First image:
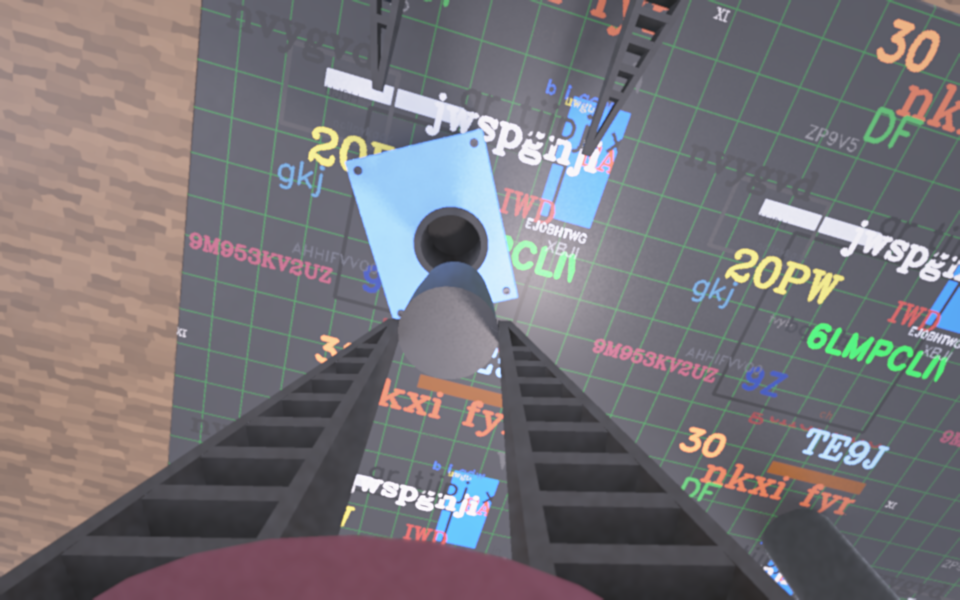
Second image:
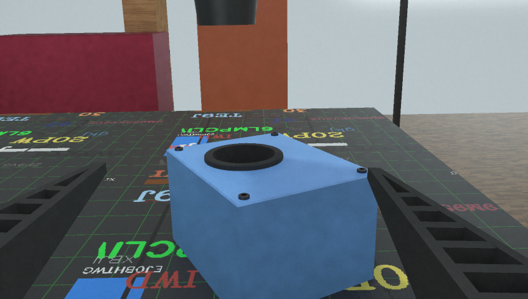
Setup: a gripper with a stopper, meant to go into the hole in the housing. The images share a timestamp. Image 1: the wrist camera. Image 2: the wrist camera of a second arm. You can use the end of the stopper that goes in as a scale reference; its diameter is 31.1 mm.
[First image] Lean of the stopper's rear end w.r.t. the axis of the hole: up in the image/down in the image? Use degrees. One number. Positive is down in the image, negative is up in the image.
0
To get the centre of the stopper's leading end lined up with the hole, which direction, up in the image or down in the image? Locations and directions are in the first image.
up
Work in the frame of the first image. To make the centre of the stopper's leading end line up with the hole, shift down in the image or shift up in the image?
up
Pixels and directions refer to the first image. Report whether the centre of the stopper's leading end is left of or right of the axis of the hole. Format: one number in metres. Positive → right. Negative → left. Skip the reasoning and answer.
0.0050
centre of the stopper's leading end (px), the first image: (454, 294)
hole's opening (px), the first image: (450, 245)
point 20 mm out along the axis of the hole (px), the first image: (448, 254)
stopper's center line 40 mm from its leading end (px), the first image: (448, 333)
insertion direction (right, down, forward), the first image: [0.00, -0.34, 0.94]
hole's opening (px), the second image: (243, 153)
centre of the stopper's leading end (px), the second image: (226, 24)
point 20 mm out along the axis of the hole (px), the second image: (242, 114)
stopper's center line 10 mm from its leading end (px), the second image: (226, 2)
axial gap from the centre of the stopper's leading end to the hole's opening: 0.0625 m
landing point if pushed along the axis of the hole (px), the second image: (231, 151)
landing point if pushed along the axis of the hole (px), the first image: (460, 255)
